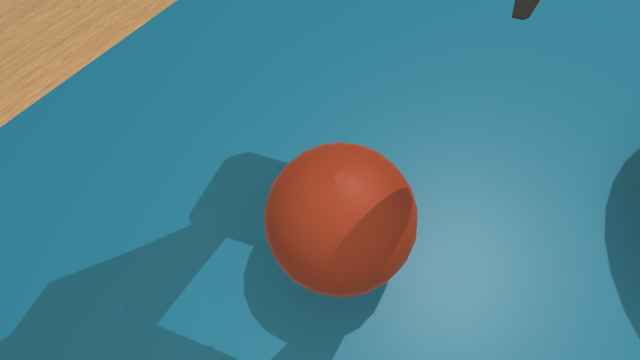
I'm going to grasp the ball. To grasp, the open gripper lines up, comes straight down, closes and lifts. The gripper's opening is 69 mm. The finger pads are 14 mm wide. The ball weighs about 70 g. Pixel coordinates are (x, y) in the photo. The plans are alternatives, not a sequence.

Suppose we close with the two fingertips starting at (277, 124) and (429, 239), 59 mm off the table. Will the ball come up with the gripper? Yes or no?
No

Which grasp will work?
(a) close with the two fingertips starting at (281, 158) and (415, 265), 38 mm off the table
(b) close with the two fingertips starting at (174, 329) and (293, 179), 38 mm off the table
(a)

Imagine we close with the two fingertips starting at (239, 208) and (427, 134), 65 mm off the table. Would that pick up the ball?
No.

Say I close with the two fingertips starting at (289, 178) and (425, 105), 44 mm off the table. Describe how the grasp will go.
A finger hits the ball on the way in.

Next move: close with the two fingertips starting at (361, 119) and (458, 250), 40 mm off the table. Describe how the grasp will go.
It slips out as the fingers close.

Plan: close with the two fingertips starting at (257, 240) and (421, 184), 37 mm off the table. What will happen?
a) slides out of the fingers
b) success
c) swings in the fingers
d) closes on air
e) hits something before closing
b

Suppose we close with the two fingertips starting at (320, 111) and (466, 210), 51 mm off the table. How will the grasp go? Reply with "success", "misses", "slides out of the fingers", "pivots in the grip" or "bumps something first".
slides out of the fingers

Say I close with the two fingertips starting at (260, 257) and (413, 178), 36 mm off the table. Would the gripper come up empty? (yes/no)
no

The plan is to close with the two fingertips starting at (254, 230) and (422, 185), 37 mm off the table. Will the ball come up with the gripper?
Yes.
